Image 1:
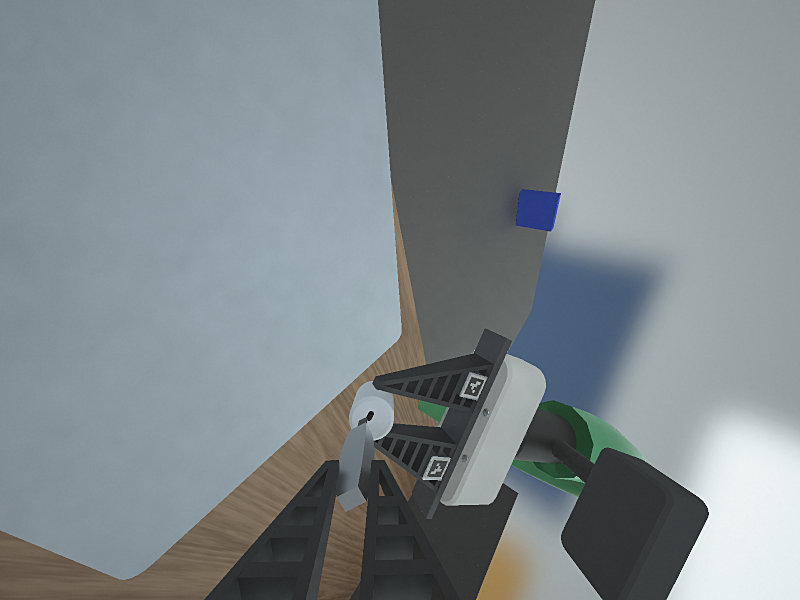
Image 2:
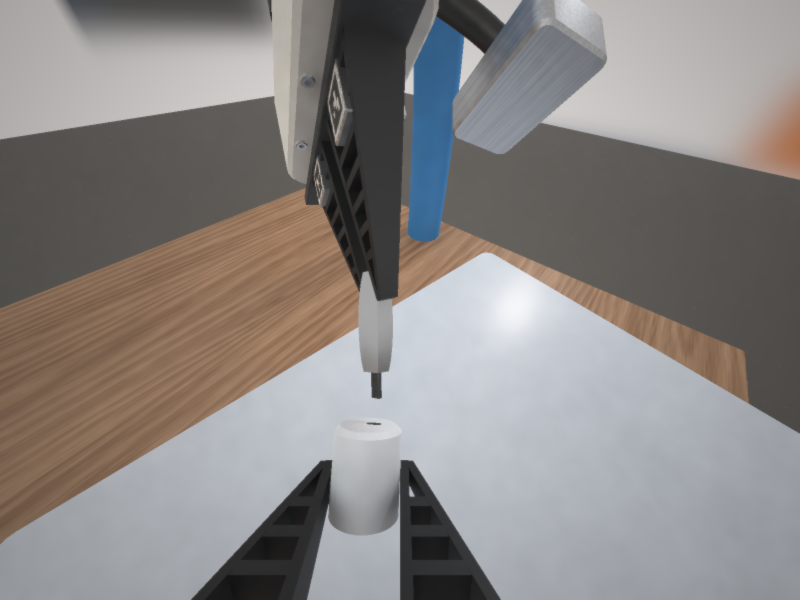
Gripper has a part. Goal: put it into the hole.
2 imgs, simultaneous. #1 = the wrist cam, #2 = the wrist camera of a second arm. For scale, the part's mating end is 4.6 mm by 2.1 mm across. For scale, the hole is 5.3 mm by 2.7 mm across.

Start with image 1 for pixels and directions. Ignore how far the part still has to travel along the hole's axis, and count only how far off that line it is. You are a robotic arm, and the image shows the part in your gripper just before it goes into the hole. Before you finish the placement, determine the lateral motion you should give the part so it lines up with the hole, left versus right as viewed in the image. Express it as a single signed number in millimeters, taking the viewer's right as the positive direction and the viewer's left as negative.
+3.1 mm

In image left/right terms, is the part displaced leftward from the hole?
Yes

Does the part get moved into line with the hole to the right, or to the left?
right

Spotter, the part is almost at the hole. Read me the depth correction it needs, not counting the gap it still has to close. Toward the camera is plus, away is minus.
-0.9 mm

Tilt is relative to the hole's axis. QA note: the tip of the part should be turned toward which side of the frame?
Right

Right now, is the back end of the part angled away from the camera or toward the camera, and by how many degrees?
Away from the camera, 4.2 degrees

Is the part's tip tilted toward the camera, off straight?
Yes.

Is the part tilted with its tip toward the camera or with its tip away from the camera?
It's tilted 4.2° with its tip toward the camera.

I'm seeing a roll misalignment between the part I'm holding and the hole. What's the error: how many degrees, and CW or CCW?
35.4° CW

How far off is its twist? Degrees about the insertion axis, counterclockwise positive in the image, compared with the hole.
-35.4

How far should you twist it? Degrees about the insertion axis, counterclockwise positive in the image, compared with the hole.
+35.4

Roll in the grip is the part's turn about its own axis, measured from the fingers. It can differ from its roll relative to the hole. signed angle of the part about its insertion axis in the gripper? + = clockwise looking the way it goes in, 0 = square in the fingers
-27.3°

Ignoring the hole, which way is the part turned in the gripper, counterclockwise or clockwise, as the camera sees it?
It's turned counterclockwise in the gripper.
